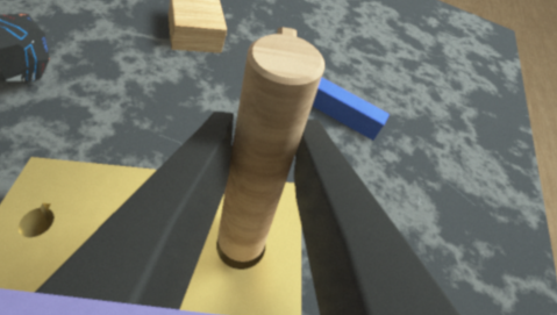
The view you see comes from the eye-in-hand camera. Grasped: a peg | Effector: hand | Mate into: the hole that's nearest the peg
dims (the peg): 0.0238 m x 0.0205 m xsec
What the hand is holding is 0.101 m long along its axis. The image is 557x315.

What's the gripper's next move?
Tilt the peg's tail end 5.9° left and 2.7° away from the camera, pivoting on its tip. Shift the peg 2 mm towards the camera. Then slide it straight in.
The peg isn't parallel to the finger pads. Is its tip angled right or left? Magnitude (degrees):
left, 6.0°
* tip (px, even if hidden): [241, 238]
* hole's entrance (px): [241, 245]
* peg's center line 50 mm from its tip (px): [258, 169]
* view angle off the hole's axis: 28.7°
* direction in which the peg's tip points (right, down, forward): [-0.12, 0.73, 0.67]
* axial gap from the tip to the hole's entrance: 2 mm
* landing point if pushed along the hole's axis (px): [241, 241]
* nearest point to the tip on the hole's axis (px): [241, 242]
